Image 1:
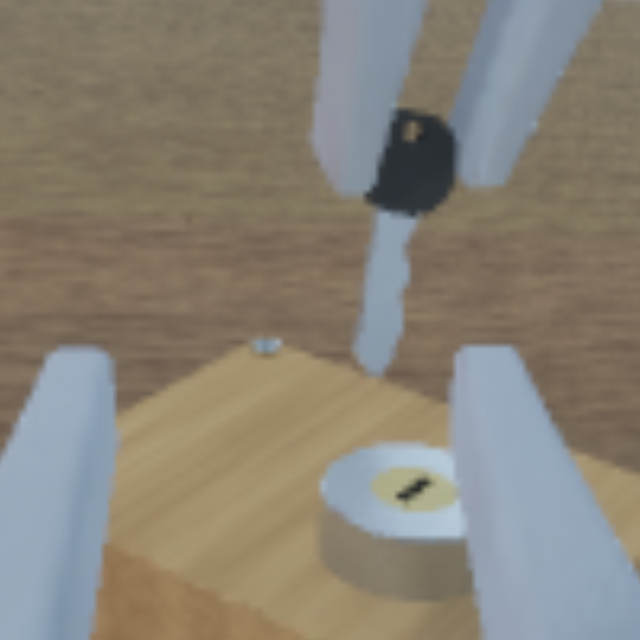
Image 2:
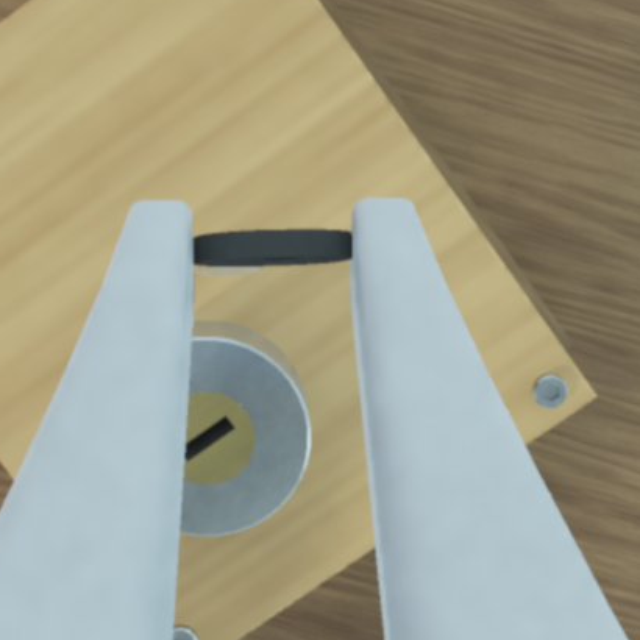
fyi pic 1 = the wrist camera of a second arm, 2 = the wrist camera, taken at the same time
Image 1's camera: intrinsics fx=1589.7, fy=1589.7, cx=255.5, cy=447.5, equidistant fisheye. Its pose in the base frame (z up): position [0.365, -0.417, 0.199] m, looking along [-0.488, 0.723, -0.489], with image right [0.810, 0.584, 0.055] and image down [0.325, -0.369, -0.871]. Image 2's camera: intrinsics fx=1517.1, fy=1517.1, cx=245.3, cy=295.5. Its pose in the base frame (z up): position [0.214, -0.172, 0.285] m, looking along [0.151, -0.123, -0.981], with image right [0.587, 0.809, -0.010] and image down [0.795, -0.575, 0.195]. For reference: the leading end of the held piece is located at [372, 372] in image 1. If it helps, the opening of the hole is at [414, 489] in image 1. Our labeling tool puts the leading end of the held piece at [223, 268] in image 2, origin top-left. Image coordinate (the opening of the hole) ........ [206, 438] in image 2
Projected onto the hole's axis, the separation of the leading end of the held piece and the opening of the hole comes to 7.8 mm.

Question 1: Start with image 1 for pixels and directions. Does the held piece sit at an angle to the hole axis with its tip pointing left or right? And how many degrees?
left, 3°
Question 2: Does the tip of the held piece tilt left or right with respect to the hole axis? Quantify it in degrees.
left, 3°
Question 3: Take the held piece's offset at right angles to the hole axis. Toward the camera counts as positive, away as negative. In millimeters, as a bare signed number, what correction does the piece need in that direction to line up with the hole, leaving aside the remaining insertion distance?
25.6
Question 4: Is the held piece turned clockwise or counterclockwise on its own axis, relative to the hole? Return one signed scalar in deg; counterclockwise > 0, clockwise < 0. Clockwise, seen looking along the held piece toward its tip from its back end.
-35
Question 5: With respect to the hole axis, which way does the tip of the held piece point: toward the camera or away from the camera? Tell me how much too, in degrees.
toward, 17°
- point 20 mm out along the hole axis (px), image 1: [428, 380]
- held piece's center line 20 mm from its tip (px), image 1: [391, 260]
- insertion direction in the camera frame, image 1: [-0.06, 0.87, 0.49]
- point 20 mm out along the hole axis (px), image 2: [201, 480]
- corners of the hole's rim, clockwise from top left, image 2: [177, 448], [225, 415], [235, 428], [187, 461]
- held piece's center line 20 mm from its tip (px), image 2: [246, 258]
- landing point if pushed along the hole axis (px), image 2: [224, 259]
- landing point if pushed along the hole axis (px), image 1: [369, 411]
